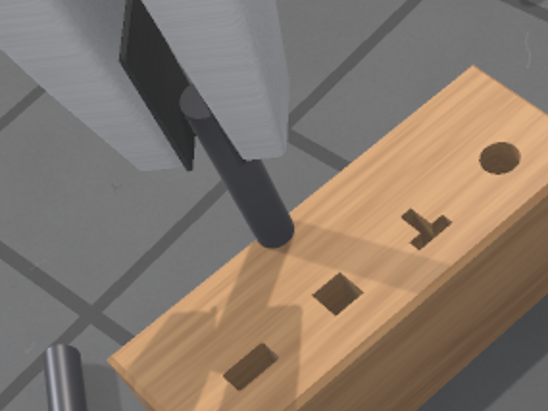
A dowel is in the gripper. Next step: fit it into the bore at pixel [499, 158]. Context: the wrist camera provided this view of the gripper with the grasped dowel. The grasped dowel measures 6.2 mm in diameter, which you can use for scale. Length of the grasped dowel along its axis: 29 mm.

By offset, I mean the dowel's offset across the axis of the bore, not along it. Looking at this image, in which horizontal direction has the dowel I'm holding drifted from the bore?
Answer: To the left.
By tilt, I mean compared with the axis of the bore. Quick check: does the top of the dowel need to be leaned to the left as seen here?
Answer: No.
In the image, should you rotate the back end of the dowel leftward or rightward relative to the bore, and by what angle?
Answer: Rightward, 2°
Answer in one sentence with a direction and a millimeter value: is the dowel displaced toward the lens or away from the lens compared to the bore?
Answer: It is displaced 2.3 mm toward the lens.
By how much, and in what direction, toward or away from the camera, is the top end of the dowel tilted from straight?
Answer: 5° toward the camera
